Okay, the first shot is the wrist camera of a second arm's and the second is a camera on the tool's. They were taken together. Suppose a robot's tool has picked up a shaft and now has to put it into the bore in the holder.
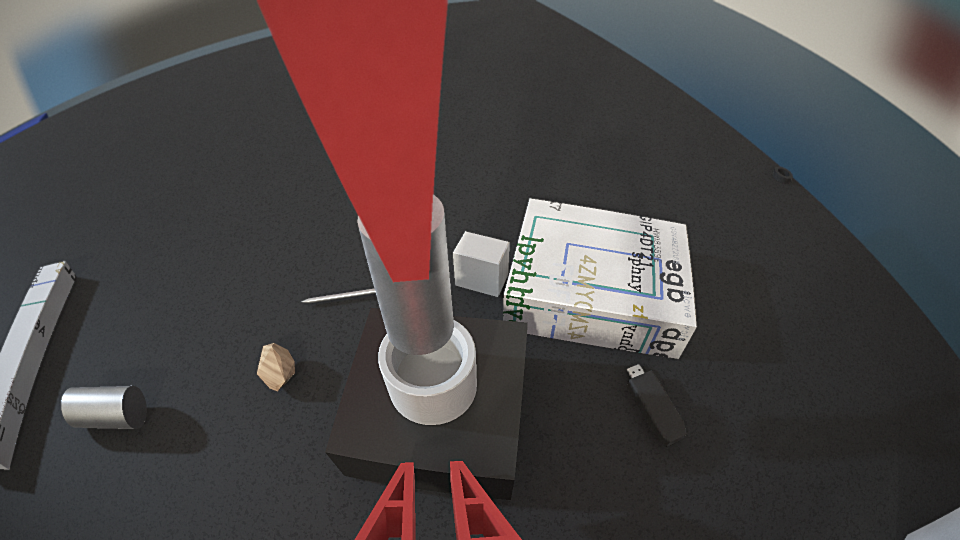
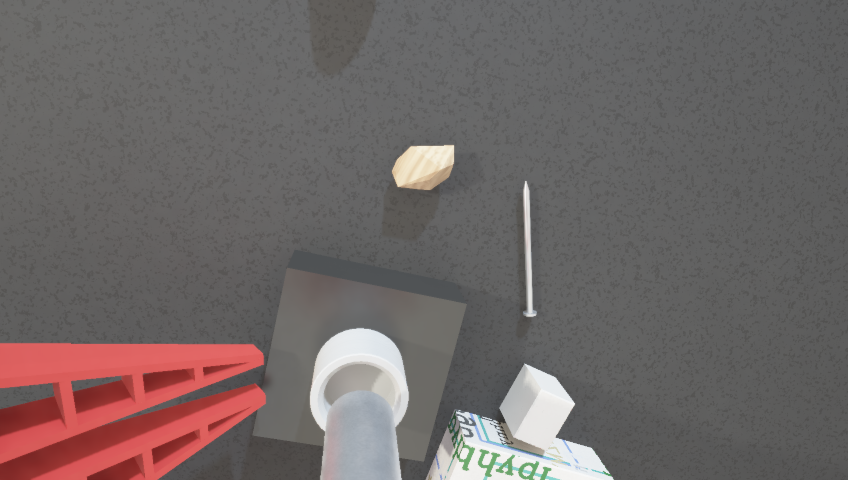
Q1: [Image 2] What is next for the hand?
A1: It's lined up and straight, so slide it straight in.
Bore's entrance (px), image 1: (426, 352)
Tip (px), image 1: (420, 326)
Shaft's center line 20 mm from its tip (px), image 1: (413, 289)
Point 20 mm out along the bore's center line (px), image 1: (420, 320)
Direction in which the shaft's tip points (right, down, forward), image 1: [0.01, 0.68, 0.73]
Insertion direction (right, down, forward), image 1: [0.01, 0.69, 0.73]
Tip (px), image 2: (360, 421)
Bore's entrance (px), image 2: (359, 399)
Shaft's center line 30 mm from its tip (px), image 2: (360, 474)
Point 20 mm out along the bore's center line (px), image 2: (360, 428)
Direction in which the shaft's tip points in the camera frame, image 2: [-0.11, -0.22, 0.97]
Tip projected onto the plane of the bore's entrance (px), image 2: (360, 398)
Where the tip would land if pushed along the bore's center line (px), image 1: (425, 352)
